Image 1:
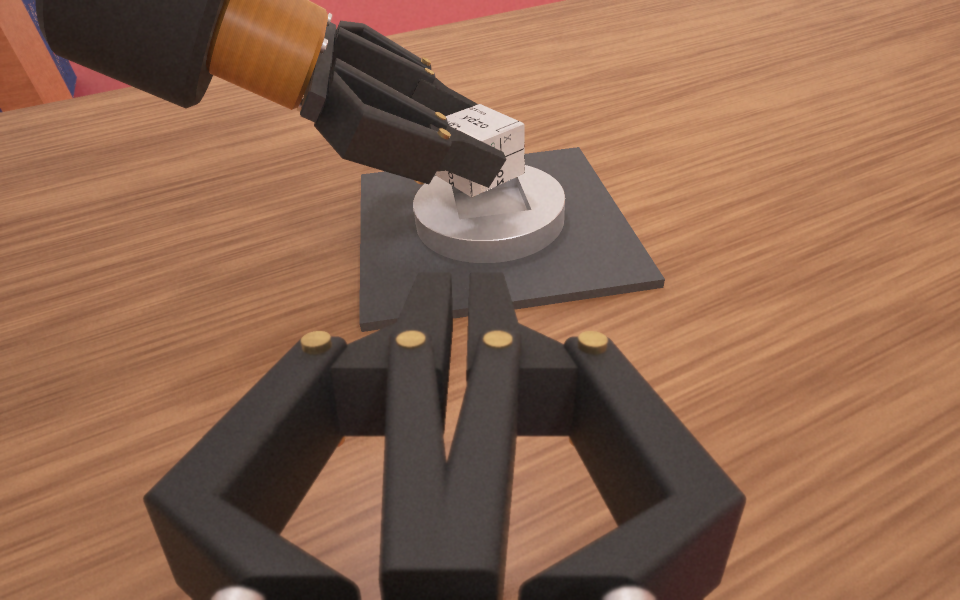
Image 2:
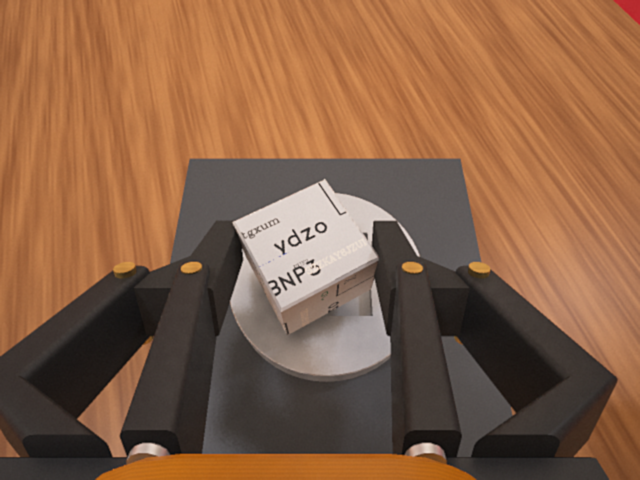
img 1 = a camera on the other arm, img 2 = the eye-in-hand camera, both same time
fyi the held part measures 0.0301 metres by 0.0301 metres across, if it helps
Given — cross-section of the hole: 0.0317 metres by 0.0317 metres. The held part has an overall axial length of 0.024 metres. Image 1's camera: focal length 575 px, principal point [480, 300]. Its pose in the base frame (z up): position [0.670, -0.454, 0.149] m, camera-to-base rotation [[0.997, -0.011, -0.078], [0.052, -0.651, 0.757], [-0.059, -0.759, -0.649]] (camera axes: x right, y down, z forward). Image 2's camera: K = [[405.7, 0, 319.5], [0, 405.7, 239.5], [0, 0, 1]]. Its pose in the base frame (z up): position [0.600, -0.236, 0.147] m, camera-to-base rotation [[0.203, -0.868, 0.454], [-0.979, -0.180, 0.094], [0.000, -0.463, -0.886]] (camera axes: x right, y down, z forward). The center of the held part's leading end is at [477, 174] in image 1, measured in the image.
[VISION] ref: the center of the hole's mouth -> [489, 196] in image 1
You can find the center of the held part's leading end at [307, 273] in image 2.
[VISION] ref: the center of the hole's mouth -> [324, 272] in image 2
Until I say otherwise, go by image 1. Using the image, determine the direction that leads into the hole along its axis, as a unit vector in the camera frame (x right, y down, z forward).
[0.06, 0.76, 0.65]

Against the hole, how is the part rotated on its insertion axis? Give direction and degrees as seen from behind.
Anticlockwise 29°

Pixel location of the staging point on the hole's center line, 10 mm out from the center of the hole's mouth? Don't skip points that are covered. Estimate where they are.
[488, 176]

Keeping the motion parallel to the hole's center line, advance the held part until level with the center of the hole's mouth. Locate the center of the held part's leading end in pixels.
[478, 191]

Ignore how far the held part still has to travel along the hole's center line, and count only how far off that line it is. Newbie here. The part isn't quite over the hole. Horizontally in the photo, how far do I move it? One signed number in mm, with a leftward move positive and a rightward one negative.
-4.8 mm

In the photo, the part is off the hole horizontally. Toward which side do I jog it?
The right side

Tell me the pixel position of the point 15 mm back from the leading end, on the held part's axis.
[475, 143]

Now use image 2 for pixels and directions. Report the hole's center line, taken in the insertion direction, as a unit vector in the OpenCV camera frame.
[0.00, 0.46, 0.89]

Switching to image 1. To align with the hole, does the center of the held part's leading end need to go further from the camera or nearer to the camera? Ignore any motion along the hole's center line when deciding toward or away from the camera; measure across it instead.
Nearer

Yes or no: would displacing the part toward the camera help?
Yes

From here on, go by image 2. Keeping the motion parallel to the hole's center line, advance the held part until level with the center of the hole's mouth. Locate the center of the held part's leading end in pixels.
[307, 283]

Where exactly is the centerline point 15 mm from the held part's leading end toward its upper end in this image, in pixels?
[305, 253]

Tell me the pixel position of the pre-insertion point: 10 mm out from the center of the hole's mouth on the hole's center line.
[325, 260]

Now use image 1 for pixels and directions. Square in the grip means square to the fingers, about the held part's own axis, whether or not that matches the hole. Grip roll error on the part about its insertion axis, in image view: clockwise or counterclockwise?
counterclockwise

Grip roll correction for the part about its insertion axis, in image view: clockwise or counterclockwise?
clockwise
